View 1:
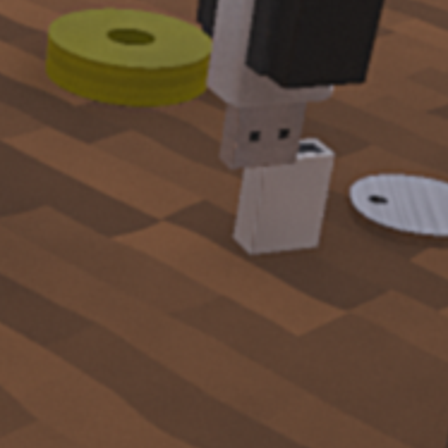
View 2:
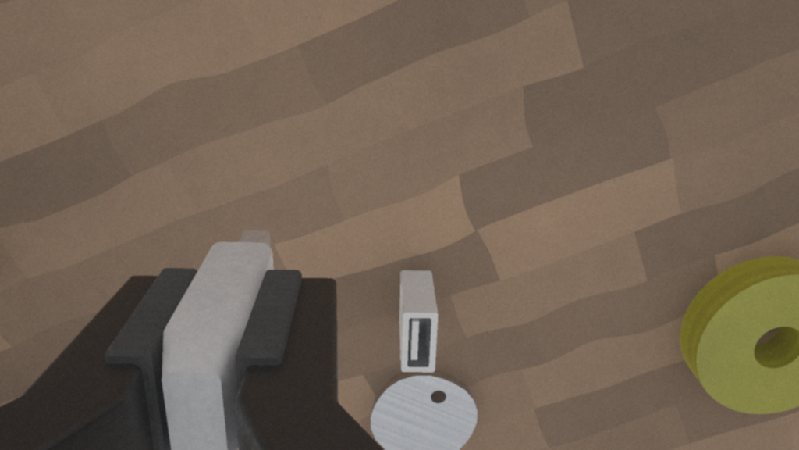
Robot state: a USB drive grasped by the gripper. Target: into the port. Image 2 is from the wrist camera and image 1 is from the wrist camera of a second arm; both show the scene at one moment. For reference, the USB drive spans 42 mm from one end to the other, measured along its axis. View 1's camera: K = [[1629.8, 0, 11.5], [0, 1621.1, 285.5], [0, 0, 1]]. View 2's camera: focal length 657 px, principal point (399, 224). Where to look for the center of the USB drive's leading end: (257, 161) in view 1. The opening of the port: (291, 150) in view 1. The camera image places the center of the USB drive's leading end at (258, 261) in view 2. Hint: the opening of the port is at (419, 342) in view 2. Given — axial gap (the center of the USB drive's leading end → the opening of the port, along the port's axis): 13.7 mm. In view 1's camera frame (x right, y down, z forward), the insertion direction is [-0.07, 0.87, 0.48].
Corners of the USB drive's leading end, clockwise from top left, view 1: (218, 158), (283, 152), (296, 164), (230, 170)
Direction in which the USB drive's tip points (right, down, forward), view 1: [-0.07, 0.87, 0.48]
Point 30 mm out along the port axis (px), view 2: (428, 440)
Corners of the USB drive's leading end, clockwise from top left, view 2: (243, 229), (269, 230), (272, 291), (247, 290)
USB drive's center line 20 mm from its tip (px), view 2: (235, 320)
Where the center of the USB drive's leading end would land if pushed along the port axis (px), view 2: (270, 230)
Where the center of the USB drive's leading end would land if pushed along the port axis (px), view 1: (245, 236)
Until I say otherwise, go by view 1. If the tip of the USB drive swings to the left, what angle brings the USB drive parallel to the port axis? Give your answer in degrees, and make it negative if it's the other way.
0
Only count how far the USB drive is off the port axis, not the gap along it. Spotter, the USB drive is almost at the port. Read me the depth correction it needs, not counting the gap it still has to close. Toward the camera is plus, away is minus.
-39 mm
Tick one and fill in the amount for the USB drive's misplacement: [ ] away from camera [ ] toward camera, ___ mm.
Toward camera, 39 mm
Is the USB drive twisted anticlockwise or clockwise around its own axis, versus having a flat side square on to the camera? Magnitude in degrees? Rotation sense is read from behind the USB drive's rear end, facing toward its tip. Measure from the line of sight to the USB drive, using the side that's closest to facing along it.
32° anticlockwise
